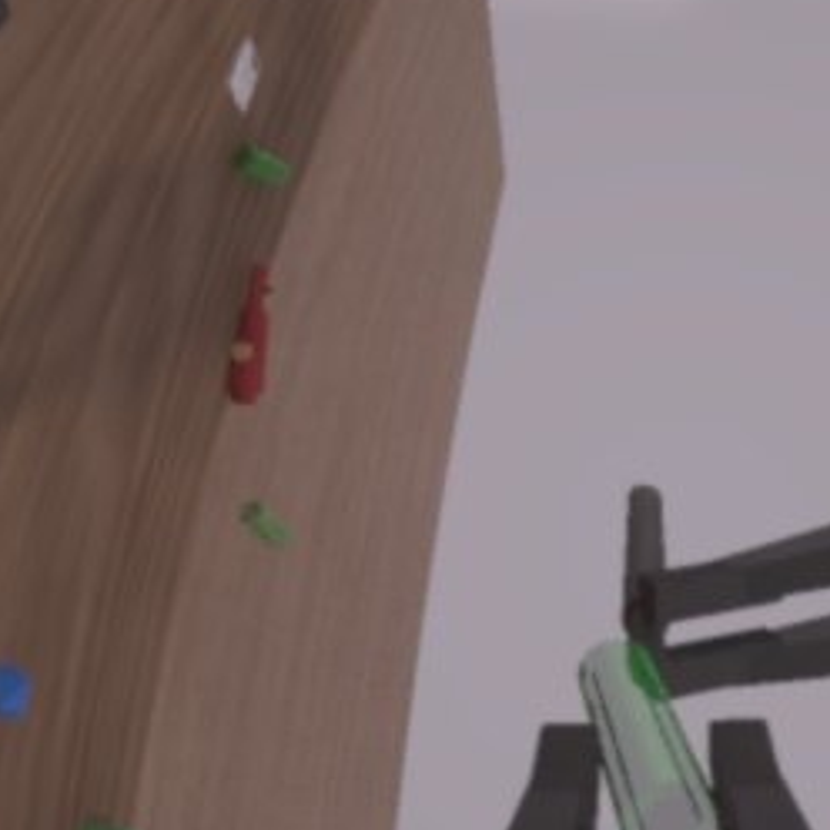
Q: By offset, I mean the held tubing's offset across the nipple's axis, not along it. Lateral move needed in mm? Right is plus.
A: 6 mm
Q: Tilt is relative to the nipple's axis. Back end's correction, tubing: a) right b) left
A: b
